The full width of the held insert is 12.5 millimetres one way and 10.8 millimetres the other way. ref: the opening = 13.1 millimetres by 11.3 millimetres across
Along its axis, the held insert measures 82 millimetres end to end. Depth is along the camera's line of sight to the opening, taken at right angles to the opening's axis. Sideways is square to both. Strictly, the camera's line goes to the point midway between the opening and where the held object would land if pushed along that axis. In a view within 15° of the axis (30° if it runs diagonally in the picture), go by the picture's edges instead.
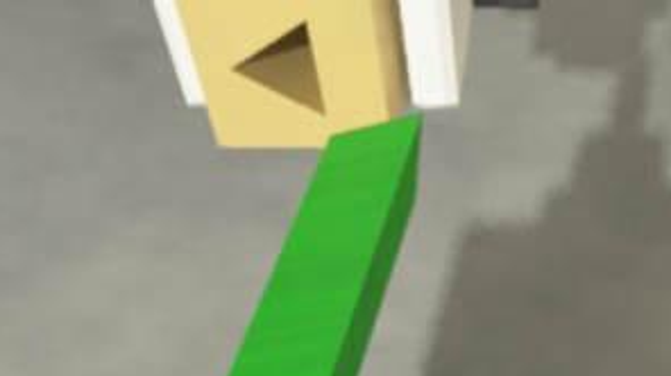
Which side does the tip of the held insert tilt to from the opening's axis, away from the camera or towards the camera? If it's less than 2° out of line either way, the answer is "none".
Towards

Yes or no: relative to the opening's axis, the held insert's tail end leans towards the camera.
No

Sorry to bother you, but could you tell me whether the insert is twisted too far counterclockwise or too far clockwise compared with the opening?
Clockwise

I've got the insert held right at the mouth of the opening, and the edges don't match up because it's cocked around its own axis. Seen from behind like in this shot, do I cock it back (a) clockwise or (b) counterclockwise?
b

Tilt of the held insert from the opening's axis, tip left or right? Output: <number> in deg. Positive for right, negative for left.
5

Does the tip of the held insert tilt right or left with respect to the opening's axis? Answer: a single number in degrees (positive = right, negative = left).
5
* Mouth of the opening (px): (287, 70)
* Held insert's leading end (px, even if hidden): (390, 146)
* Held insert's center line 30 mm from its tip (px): (327, 320)
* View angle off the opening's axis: 32°
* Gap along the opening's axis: 16.2 mm
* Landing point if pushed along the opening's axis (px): (404, 74)
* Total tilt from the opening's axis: 7°
